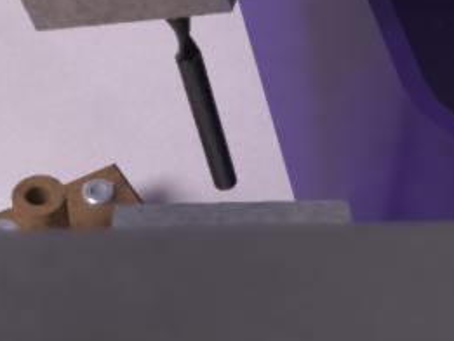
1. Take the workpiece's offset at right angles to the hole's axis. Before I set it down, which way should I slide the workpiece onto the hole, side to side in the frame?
Left
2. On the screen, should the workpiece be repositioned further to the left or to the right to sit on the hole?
It should be repositioned further to the left.
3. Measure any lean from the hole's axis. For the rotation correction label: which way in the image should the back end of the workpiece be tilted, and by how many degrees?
Right, 11°
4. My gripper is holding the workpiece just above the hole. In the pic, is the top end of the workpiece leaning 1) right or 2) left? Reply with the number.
2
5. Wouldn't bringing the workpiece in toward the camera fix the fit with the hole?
No
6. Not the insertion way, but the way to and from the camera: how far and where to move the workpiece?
4.5 mm farther from the camera
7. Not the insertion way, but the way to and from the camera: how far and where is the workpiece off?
4.5 mm too close to the camera
